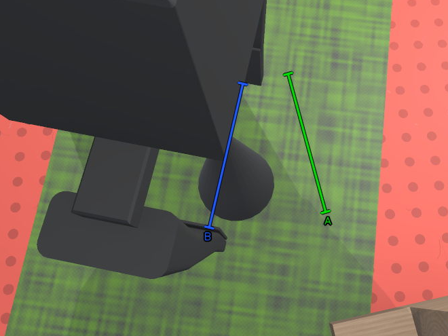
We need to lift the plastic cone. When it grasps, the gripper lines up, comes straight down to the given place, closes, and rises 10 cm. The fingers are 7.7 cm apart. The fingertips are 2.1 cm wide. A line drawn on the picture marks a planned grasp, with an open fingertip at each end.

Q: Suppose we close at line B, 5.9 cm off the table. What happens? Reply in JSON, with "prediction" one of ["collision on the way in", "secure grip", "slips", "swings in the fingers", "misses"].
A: {"prediction": "secure grip"}
